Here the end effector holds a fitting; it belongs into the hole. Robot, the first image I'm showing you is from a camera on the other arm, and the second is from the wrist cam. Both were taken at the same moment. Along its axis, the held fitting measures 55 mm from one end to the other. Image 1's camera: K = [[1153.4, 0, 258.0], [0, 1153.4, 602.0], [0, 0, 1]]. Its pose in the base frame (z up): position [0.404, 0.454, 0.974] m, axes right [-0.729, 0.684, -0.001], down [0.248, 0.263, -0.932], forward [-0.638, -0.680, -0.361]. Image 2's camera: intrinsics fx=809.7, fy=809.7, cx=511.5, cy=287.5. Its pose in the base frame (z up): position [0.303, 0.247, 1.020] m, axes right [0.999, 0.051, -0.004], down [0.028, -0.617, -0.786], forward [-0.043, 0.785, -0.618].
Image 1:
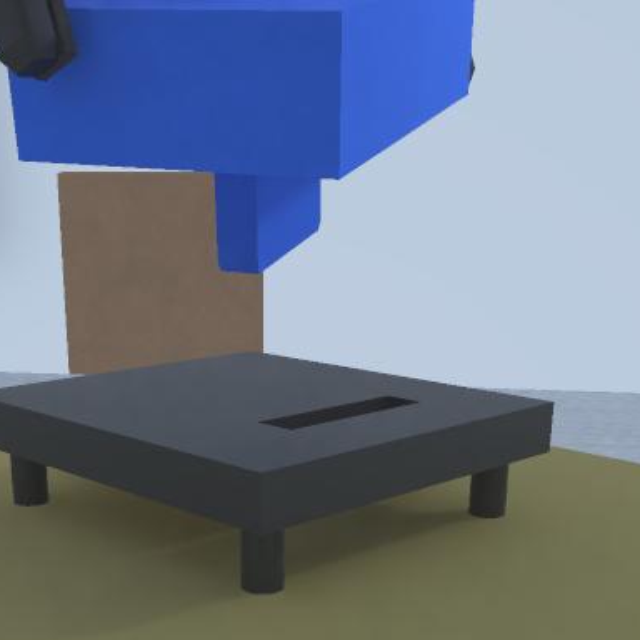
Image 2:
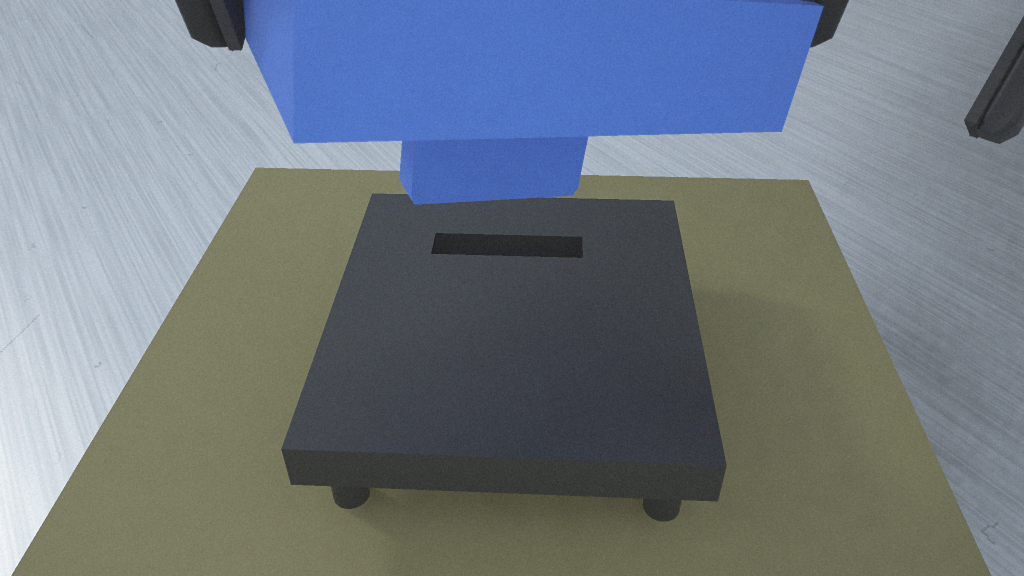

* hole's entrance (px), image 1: [342, 411]
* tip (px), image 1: [272, 249]
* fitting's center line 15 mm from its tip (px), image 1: [270, 127]
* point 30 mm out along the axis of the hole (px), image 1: [349, 159]
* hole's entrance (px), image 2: [507, 245]
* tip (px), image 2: [489, 191]
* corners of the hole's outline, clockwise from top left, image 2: [435, 233], [582, 236], [582, 257], [430, 253]
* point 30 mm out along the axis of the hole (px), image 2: [506, 69]
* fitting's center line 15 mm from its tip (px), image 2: [504, 82]
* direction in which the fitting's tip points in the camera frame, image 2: [-0.14, 0.84, 0.52]
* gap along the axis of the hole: 19.0 mm
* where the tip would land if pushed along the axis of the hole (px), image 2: [492, 301]
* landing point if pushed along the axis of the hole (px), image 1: [271, 394]

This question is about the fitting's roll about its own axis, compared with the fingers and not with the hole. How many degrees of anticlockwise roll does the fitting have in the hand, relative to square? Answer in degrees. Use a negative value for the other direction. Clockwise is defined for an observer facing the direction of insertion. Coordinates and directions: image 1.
+23

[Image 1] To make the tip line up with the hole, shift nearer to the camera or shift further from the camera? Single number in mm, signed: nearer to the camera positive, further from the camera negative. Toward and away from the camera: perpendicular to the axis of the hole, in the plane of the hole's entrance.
+11.3

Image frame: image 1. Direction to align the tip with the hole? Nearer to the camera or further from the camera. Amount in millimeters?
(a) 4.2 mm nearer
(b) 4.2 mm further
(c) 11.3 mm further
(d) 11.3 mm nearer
d

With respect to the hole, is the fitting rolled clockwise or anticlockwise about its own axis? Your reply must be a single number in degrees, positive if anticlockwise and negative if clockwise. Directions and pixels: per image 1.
+25

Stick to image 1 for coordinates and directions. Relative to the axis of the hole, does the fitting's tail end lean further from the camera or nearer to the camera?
nearer

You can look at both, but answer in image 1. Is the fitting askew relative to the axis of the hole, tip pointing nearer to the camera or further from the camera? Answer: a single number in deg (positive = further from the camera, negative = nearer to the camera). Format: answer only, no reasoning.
+10

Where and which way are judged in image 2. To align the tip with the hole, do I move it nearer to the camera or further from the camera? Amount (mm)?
14.4 mm further

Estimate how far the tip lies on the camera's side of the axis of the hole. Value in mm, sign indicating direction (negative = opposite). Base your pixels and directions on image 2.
+14.4
